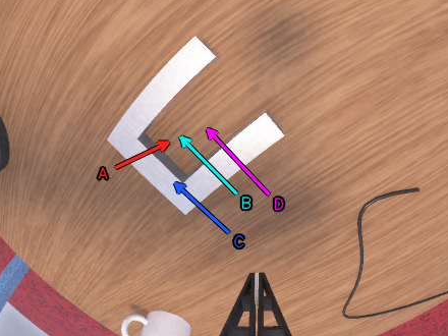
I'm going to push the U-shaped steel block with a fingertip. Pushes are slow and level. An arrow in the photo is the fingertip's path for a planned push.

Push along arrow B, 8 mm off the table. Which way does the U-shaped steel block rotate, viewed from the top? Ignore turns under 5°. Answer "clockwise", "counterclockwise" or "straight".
straight
